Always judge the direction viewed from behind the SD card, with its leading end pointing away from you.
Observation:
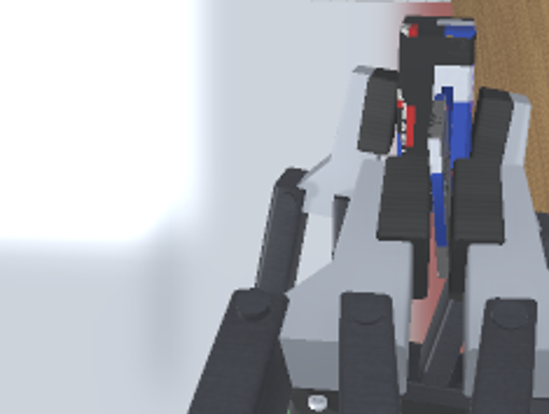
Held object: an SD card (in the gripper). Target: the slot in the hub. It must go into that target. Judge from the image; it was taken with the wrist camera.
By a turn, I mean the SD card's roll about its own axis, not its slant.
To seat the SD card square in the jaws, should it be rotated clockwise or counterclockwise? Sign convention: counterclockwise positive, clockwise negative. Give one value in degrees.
-6
